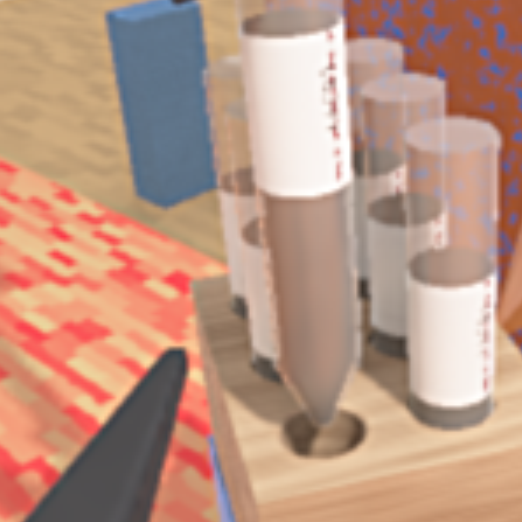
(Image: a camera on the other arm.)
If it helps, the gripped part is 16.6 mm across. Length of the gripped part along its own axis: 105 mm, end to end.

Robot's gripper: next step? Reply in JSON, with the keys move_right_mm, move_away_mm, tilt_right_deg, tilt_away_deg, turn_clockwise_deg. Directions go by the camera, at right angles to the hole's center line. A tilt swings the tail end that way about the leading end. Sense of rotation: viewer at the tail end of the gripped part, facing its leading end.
{"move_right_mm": -0.3, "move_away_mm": -0.1, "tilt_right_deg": 0, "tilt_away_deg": 0, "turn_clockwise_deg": 0}
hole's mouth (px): (322, 430)
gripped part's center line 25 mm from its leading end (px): (314, 314)
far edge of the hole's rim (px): (320, 404)
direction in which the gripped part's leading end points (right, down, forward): [0.06, 0.85, 0.52]
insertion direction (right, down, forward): [0.06, 0.85, 0.52]
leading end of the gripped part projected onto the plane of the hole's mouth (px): (323, 429)
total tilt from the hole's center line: 0 deg
